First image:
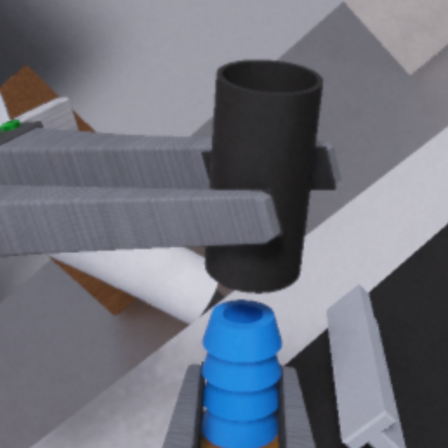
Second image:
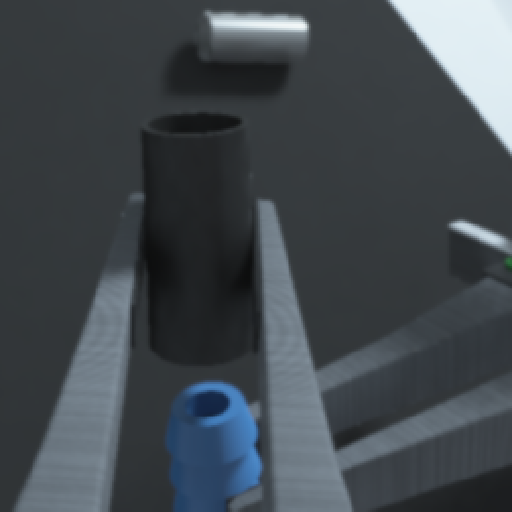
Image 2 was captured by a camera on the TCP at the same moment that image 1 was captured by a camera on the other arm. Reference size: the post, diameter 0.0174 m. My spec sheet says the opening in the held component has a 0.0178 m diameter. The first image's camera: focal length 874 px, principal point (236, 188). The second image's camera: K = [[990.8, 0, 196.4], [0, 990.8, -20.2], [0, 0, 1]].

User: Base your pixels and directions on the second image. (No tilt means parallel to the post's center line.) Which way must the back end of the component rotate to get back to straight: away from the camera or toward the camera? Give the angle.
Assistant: Toward the camera, 6°
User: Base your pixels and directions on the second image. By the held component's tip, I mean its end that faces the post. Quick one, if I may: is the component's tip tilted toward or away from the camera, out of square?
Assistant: Toward
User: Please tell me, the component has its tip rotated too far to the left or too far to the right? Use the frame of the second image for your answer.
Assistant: Too far to the left.
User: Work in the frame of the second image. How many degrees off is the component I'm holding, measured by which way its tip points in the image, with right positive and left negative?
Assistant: -4°
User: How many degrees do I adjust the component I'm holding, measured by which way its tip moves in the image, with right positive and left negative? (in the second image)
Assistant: 4°
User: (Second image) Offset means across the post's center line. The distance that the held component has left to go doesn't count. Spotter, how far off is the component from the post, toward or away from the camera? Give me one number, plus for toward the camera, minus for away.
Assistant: -2.0 mm
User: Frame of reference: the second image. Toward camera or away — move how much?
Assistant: 2.0 mm toward the camera.
